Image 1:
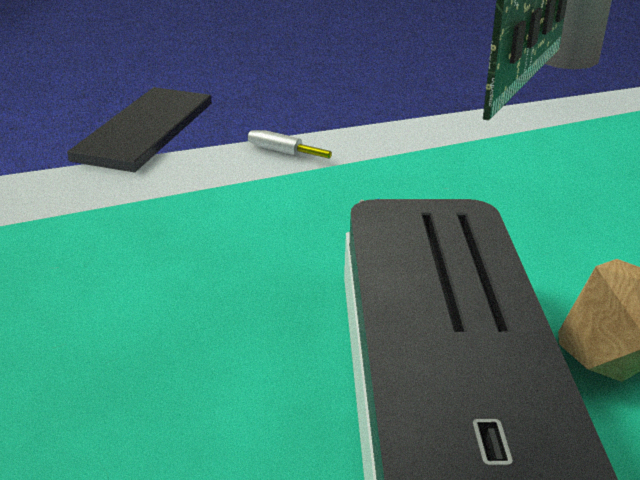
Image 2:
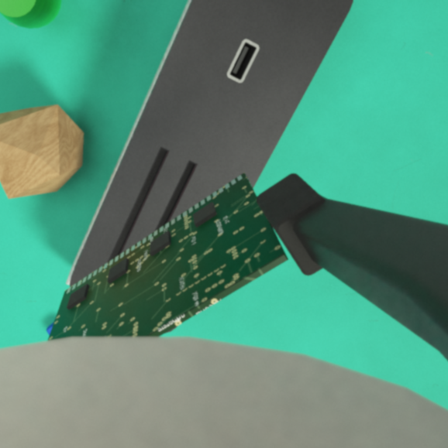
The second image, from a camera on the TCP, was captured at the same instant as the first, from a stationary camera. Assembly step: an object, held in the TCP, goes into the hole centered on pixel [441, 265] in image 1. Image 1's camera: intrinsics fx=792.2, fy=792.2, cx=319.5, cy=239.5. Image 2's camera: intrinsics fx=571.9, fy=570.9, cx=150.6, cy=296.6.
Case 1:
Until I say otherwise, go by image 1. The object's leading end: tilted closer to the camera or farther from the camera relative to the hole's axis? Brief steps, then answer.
If it were straight, the object would be seen about 70° from end-on
It's seen about 73° from end-on
Its tail end leans 73 - 70 = 3° farther from the camera, so its leading end points closer to the camera
Answer: Closer
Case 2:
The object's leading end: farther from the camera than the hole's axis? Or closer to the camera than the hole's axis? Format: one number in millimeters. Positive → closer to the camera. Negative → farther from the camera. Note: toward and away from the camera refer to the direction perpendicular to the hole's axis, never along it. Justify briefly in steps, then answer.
Image 1: leading end at [525, 80], hole at [441, 265]
Image 2: leading end at [151, 236], hole at [157, 234]
Let g be the gap along the axis, d the offset away from image 1's camera, and s the offset to the right in image 1
s ≈ 15.8 mm
In image 1 it looks 48.0 mm out along the axis: 0.84 g + 0.55 d - 0.02 s = 48.0
In image 2 it looks -1.9 mm across the axis (right is positive): -0.67 d - 0.74 s = -1.9
Solving: g = 67.1 mm, d = -14.6 mm
Answer: 14.6
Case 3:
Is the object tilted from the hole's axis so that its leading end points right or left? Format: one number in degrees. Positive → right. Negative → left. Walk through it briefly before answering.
Leading end at [525, 80]
10 mm back along its center line: [531, 40]
If it were straight, that would be at [531, 40]
The difference has a component of 0.6 px left
At about 4.25 px/mm, that's 0.6 / 4.25 = 0.1 mm
Its tail end leans asin(0.1 / 10) = 1° that way, so its leading end points right
Answer: 1
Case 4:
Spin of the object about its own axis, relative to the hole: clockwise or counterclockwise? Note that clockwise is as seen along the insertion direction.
Clockwise
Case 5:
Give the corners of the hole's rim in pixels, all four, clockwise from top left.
[422, 213], [430, 213], [464, 330], [455, 330]
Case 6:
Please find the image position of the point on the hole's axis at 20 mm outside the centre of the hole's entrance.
[447, 210]
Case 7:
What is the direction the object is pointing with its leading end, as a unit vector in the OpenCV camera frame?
[-0.01, 0.87, 0.49]
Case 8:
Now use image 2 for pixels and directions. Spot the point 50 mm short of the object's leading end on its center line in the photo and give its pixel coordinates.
[147, 319]
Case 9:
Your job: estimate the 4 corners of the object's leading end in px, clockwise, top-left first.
[67, 288], [240, 174], [243, 179], [71, 292]
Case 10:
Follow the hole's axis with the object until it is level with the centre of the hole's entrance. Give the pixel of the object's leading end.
[151, 183]
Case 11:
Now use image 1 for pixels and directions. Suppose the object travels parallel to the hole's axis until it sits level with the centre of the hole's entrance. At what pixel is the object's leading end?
[490, 300]
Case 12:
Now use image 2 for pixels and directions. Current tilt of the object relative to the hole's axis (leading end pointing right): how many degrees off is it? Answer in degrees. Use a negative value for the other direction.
1
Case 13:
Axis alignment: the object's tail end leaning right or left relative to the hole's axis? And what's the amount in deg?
Left, 1°
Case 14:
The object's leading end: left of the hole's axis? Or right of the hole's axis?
Left
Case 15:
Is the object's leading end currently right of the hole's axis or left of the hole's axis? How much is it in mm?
Left, 2.2 mm
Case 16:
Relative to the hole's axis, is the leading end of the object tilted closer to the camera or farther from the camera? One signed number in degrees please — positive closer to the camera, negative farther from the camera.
3
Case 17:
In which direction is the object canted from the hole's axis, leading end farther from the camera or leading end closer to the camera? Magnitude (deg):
Closer, 3°
